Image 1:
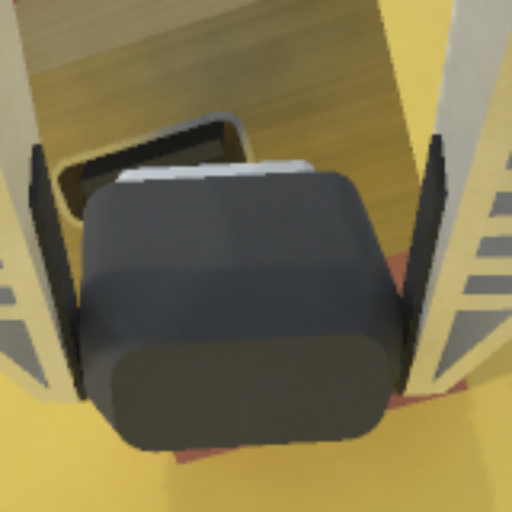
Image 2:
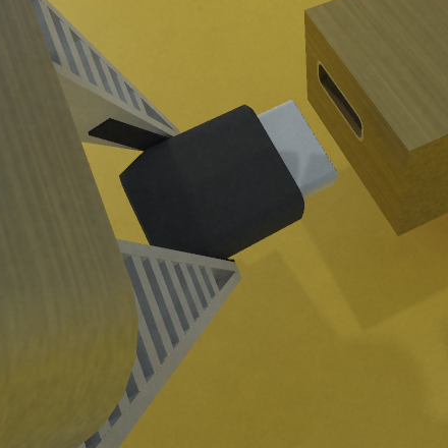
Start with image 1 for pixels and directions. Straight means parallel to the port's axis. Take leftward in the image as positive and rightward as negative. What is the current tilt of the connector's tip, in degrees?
4.1°

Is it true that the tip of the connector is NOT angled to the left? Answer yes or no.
no

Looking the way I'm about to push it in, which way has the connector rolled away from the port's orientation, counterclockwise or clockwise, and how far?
Clockwise, 16.1°.

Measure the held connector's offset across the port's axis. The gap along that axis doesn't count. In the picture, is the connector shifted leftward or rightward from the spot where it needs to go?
It's shifted rightward.

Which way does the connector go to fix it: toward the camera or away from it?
Away from the camera, 2.3 mm.

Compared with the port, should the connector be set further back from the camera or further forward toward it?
Further back
